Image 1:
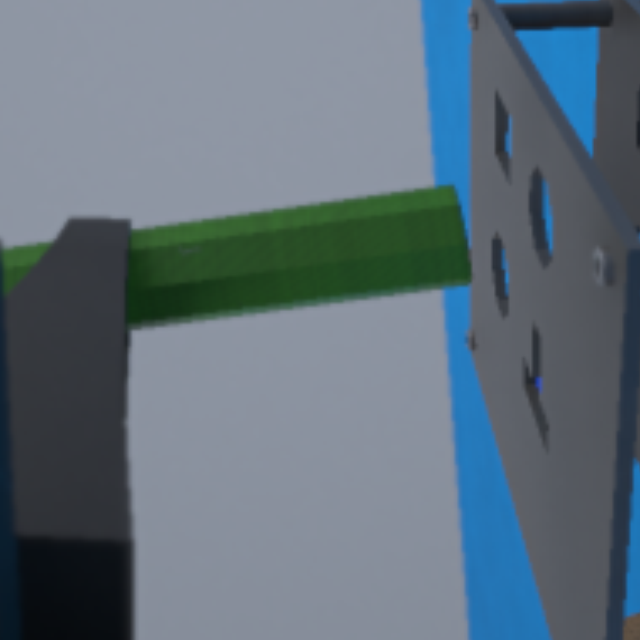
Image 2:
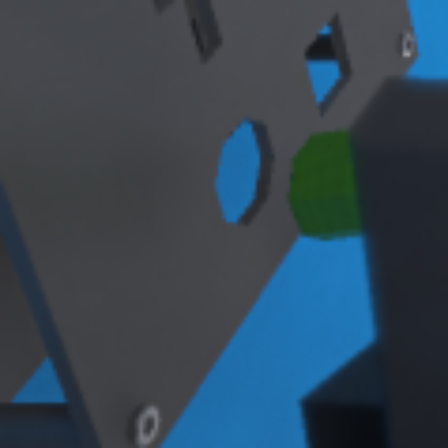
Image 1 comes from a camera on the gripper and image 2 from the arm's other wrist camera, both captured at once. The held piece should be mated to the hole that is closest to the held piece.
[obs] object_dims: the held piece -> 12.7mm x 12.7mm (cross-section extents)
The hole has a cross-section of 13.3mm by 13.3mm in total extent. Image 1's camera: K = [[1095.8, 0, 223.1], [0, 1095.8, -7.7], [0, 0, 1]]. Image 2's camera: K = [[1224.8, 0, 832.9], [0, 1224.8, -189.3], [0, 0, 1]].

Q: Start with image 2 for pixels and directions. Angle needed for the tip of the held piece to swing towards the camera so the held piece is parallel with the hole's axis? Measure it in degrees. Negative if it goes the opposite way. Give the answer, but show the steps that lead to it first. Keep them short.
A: Tip at (316, 187)
10 mm back along its center line: (389, 177)
If it were straight, that would be at (391, 185)
The difference has a component of 2.3 px nearer to the camera
At about 3.28 px/mm, that's 2.3 / 3.28 = 0.7 mm
Its back end leans asin(0.7 / 10) = 4° that way, so its tip points further from the camera
Final answer: 4
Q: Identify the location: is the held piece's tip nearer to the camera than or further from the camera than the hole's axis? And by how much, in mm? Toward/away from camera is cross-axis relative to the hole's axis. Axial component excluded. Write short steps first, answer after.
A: Image 2: tip at (316, 187), hole at (246, 171)
Image 1: tip at (462, 234), hole at (540, 217)
Let g be the gap along the axis, d the offset away from image 2's camera, and s the offset downward in image 2
s ≈ 2.3 mm
In image 2 it looks 8.4 mm out along the axis: 0.87 g + 0.49 d = 8.4
In image 1 it looks 1.8 mm across the axis (down is positive): -0.92 d - 0.38 s = 1.8
Solving: g = 11.3 mm, d = -2.9 mm
Final answer: nearer, 2.9 mm
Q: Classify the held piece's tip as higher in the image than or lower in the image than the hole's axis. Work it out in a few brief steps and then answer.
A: Tip at (316, 187), hole at (246, 171)
Gap along the axis ≈ 11.3 mm
Pushed straight in, it lands at (232, 189)
Its miss has a component of 18.4 px toward the bottom of the picture
Scale that way ≈ 7.97 px/mm
Offset = 18.4 / 7.97 = 2.3 mm
Final answer: lower
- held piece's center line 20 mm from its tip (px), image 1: (316, 254)
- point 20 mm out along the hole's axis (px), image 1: (394, 223)
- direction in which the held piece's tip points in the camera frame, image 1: [0.98, -0.16, -0.10]
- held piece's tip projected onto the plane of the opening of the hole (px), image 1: (547, 231)
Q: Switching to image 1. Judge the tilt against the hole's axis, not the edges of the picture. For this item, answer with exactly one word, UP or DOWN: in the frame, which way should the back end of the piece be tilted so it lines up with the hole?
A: UP
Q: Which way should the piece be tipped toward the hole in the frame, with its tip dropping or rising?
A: dropping
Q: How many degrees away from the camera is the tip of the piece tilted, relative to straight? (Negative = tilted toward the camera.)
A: -4°
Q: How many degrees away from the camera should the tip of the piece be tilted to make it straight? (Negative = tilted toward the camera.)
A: 4°
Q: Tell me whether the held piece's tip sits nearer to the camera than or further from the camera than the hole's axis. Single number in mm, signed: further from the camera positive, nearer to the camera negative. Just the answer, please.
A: -3.3
